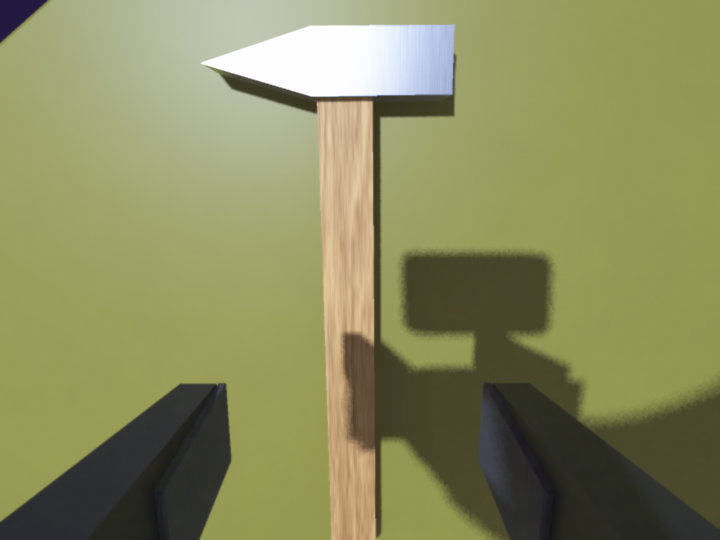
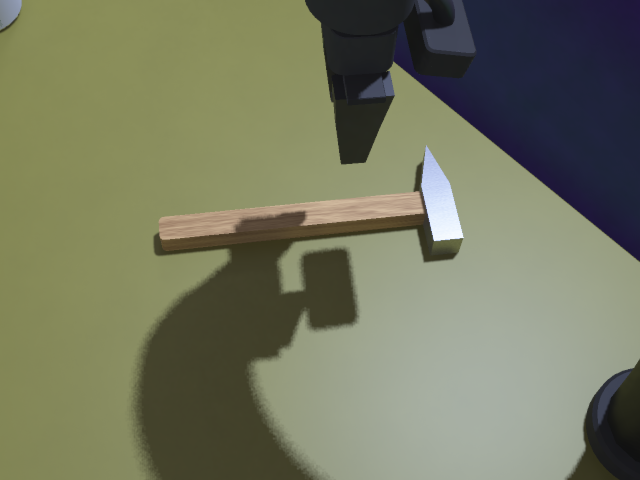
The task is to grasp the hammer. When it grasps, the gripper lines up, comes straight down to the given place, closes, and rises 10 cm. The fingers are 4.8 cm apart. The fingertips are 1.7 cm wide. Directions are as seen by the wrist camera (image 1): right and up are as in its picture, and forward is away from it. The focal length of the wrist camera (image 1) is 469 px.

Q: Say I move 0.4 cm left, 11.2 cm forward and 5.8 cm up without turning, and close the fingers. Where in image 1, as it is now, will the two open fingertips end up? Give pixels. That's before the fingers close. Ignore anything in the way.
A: [293, 203] and [405, 203]

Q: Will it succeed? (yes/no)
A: yes
